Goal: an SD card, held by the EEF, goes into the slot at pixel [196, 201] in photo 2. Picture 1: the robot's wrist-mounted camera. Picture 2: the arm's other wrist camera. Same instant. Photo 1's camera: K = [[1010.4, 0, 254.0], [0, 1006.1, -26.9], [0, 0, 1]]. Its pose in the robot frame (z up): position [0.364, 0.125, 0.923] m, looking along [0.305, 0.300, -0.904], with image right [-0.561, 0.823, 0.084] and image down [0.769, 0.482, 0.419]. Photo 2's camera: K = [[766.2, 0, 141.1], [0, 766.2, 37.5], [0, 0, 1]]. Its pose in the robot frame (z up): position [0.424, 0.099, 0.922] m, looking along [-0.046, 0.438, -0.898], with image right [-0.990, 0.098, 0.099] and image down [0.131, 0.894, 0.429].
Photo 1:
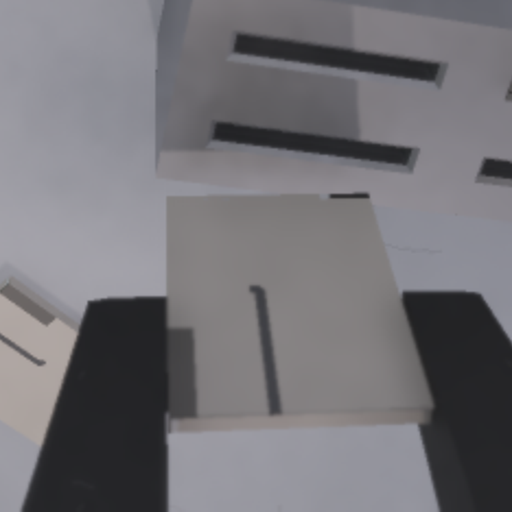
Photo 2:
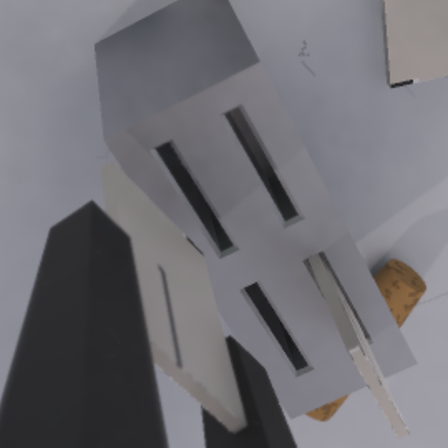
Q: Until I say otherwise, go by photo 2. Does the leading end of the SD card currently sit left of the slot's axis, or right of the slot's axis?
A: left
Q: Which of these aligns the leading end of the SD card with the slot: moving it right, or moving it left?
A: right
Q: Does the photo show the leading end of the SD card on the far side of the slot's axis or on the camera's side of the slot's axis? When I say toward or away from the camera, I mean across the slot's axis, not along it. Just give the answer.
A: camera's side
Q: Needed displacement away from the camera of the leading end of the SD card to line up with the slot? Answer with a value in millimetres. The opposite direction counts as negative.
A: 3
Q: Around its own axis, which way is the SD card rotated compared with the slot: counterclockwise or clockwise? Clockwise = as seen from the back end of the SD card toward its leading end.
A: counterclockwise
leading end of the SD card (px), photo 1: (267, 200)
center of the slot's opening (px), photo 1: (314, 147)
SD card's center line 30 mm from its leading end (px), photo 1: (299, 403)
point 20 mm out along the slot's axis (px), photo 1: (341, 259)
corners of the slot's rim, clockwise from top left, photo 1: (216, 125), (413, 151), (408, 168), (212, 143)
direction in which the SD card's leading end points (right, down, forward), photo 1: [-0.09, -0.42, 0.90]
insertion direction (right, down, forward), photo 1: [-0.08, -0.42, 0.90]
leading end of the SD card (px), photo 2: (153, 211)
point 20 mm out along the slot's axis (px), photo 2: (220, 291)
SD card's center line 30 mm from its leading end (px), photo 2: (182, 367)
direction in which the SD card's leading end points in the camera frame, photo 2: [-0.10, -0.43, 0.90]
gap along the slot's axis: 4 mm
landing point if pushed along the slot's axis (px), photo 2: (151, 197)
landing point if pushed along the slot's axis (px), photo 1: (264, 182)
